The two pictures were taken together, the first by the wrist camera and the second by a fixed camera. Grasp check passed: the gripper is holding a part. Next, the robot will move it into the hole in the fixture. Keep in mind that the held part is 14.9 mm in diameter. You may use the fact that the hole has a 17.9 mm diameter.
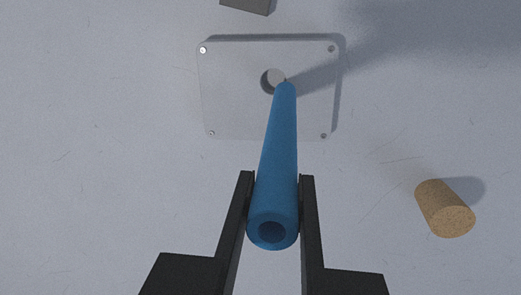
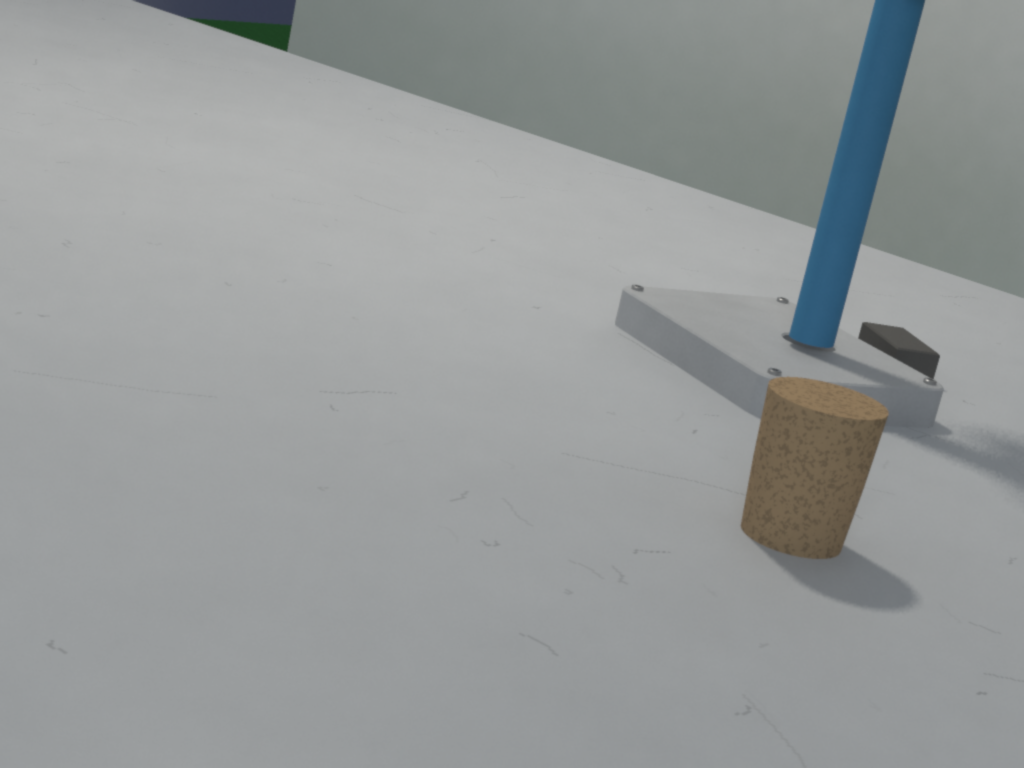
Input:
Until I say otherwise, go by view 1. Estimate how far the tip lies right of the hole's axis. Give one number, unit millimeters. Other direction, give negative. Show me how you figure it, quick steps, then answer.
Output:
Tip at (285, 92), hole at (273, 82)
Gap along the axis ≈ 3.0 mm
Pushed straight in, it lands at (285, 90)
Its miss has a component of 13.2 px right
Scale that way ≈ 1.44 px/mm
Offset = 13.2 / 1.44 = 9.2 mm
=> 9.2
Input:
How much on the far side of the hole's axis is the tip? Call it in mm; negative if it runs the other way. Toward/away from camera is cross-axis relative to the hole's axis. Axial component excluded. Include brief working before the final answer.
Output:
View 1: tip at (285, 92), hole at (273, 82)
View 2: tip at (811, 340), hole at (809, 341)
Let g be the gap along the axis, d the offset away from view 1's camera, and s the offset to the right in view 1
s ≈ 9.2 mm
In view 1 it looks 4.7 mm out along the axis: 0.25 g + 0.96 d - 0.08 s = 4.7
In view 2 it looks 0.6 mm out along the axis: 0.97 g - 0.11 d - 0.19 s = 0.6
Solving: g = 3.0 mm, d = 4.9 mm
=> 4.9
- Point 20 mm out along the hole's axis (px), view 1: (271, 90)
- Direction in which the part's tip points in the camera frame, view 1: [0.12, -0.45, 0.88]
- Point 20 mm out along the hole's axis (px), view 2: (824, 284)
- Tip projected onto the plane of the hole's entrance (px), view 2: (809, 349)
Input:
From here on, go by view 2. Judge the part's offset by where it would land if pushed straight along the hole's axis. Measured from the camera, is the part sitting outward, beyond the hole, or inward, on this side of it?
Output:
Inward
